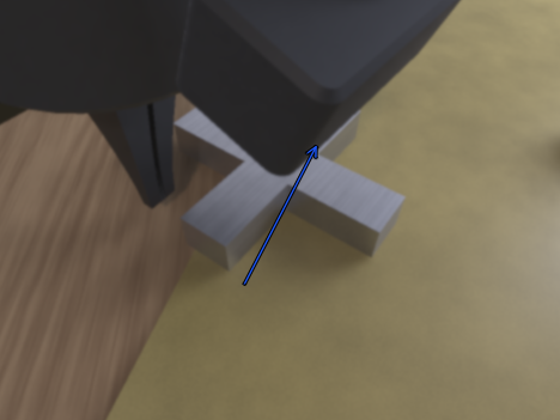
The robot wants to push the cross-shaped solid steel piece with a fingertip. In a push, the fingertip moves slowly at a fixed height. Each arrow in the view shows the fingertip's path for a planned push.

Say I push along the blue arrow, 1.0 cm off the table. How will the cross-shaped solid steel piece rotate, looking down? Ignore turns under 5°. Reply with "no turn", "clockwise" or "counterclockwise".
counterclockwise
